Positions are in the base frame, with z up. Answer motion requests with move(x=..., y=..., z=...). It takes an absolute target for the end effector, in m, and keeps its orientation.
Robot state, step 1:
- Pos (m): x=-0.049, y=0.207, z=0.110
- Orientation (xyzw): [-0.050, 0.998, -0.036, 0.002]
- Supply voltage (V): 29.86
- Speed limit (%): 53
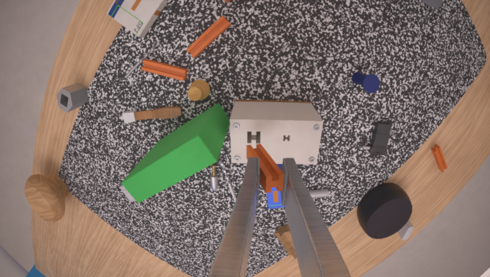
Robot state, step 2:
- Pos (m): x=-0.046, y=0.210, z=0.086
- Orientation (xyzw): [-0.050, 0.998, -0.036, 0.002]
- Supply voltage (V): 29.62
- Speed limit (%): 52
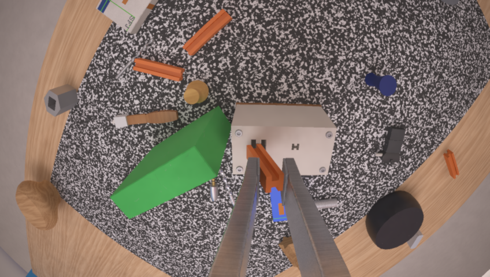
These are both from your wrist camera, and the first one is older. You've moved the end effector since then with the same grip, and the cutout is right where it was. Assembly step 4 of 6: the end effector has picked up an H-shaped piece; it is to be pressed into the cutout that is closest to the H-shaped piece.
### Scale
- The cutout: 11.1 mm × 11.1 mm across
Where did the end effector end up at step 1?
x=-0.049, y=0.207, z=0.110
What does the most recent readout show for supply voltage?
29.62 V
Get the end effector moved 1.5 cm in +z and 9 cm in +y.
move(x=-0.046, y=0.300, z=0.101)
